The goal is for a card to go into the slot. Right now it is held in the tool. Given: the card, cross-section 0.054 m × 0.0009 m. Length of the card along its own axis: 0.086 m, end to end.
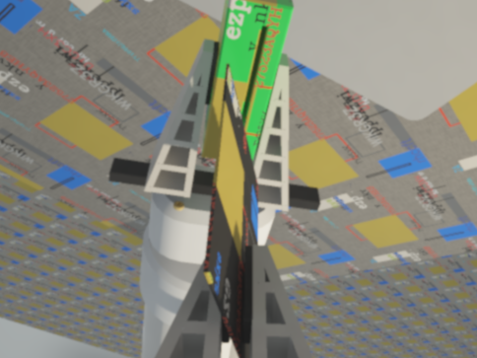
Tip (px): (243,130)
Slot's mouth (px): (248,96)
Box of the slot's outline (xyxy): [232, 27, 267, 153]
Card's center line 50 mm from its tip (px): (239,230)
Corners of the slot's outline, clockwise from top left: (261,27), (267,28), (237,153), (232,152)
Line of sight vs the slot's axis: 30.9°
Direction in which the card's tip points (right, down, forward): [0.02, -0.67, 0.75]
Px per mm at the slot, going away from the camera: 2.3
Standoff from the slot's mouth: 11 mm
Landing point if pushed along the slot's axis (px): (243,113)
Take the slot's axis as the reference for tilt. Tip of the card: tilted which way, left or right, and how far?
1.6° to the right
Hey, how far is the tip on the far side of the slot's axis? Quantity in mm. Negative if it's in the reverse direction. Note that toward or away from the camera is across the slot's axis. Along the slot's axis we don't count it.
7
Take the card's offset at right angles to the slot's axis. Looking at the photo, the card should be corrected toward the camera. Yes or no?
Yes
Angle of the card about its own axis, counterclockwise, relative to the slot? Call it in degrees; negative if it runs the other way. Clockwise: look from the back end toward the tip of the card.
22.7
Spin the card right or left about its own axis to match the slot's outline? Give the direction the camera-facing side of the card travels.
Right
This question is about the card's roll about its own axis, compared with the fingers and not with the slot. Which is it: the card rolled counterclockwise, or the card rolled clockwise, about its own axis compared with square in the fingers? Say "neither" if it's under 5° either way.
Counterclockwise
